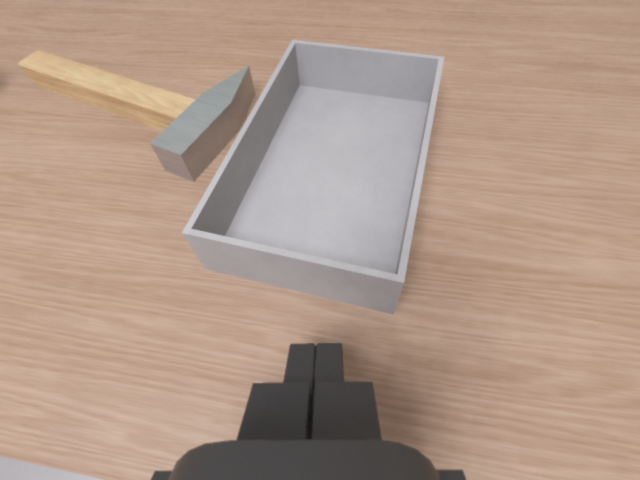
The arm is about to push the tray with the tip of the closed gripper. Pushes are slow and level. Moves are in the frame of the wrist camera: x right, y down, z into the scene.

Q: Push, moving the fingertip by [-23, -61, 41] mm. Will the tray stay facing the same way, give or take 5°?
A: No

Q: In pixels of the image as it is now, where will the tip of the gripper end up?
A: [278, 228]

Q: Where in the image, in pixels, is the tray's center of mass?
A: [334, 161]

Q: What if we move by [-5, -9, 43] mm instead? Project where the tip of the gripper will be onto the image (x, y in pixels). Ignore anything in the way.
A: [308, 314]
